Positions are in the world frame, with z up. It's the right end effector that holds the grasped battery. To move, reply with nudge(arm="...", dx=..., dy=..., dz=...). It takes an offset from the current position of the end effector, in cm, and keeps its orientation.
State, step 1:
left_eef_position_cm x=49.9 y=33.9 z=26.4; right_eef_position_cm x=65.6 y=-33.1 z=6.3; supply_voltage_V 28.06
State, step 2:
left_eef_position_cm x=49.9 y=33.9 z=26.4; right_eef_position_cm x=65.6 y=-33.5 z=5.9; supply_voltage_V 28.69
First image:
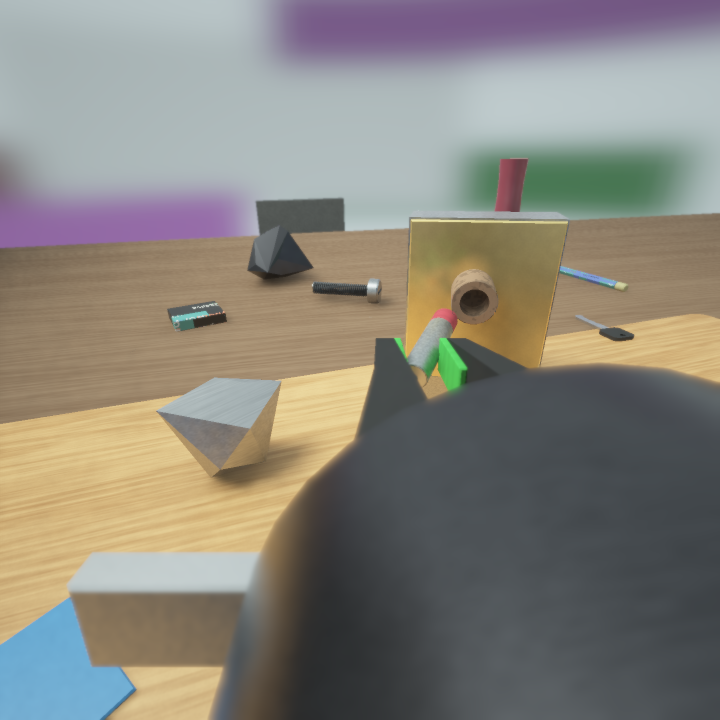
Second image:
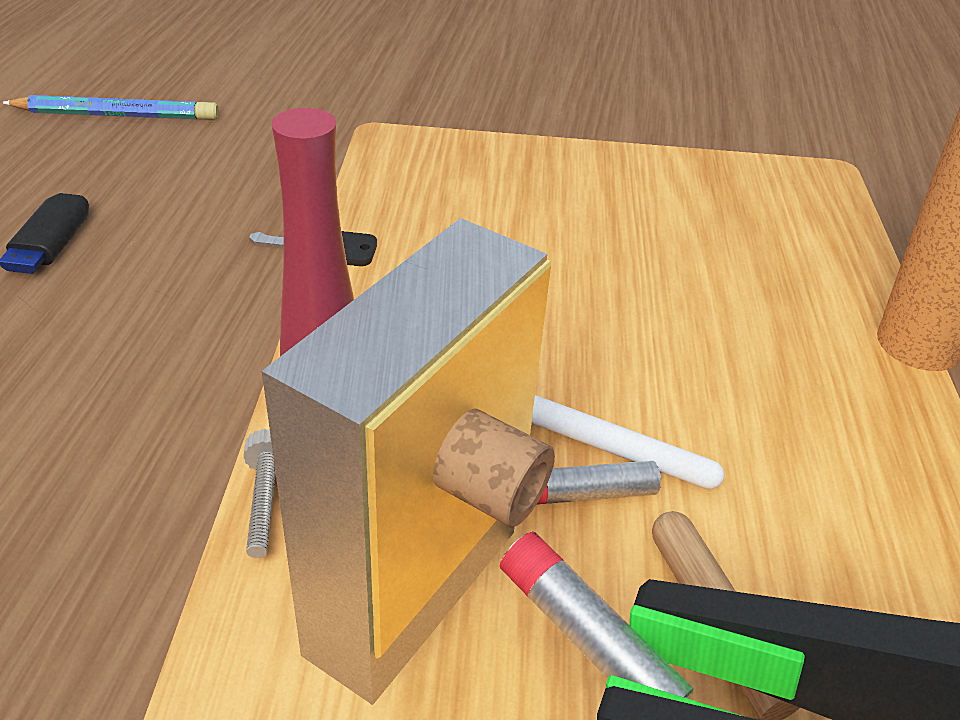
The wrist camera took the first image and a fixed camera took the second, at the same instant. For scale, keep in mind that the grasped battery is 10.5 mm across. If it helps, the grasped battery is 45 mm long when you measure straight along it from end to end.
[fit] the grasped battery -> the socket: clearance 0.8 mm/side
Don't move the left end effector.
nudge(arm="left", dx=0.0, dy=0.0, dz=0.0)

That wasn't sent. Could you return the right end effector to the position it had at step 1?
nudge(arm="right", dx=0.0, dy=0.4, dz=0.4)
